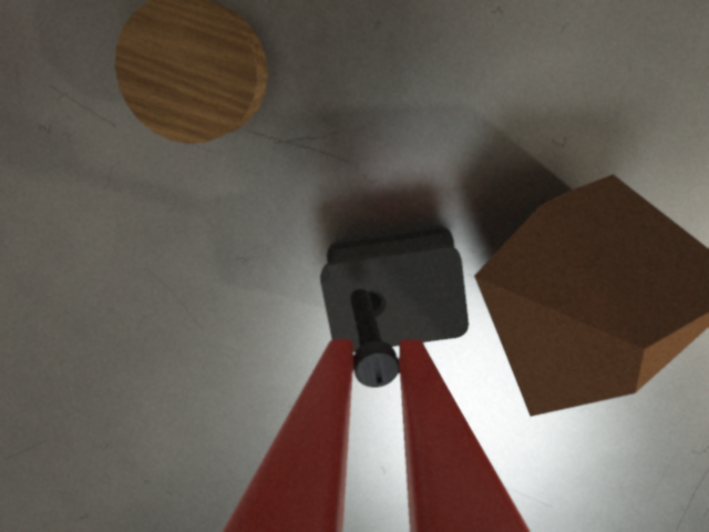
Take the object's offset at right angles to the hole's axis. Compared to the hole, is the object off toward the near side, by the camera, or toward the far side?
Toward the near side, 5.0 mm.
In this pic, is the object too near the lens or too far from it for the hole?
Too near
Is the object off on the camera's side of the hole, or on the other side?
the camera's side
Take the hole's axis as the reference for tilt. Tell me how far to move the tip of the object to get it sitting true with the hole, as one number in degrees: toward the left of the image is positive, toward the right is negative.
-10°
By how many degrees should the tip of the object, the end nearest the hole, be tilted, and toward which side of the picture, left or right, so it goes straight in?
10° to the right
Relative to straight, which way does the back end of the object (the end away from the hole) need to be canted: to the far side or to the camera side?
Camera side
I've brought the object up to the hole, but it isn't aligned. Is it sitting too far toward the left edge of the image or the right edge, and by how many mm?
The left edge, 3.5 mm
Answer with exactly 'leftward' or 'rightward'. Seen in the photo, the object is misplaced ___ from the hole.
leftward
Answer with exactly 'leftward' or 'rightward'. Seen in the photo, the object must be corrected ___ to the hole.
rightward
